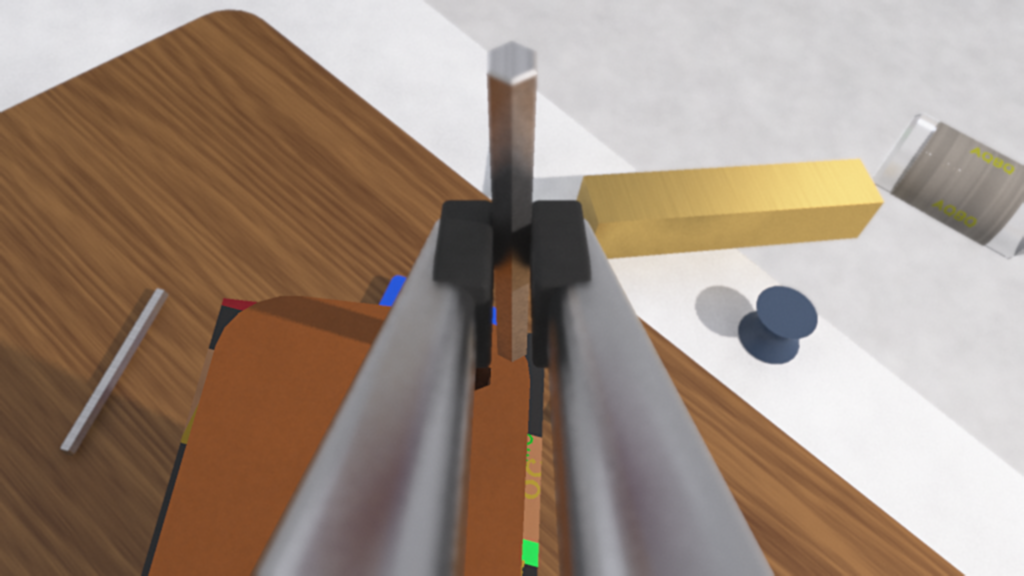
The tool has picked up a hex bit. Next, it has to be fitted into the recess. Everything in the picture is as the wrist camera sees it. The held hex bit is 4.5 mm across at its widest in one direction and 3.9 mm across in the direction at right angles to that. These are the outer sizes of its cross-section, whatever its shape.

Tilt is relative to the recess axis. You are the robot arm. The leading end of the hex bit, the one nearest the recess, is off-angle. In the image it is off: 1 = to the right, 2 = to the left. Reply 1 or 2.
1

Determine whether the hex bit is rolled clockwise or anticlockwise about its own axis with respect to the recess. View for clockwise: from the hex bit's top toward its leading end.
Anticlockwise

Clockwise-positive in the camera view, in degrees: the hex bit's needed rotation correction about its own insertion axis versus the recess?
3°

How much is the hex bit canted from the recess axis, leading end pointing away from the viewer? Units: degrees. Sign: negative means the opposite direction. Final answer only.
9

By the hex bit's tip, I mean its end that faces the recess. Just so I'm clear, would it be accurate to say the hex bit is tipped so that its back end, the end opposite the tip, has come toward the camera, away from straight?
Yes

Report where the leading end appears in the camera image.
(512, 347)

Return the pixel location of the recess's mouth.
(474, 374)

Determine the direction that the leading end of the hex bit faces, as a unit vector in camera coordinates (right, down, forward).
[0.00, 0.46, 0.89]

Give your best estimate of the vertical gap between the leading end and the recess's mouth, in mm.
9 mm

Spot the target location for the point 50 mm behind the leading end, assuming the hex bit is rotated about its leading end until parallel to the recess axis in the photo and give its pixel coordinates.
(586, 56)

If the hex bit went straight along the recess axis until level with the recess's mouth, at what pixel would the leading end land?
(503, 379)

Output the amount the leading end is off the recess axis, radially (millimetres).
4 mm
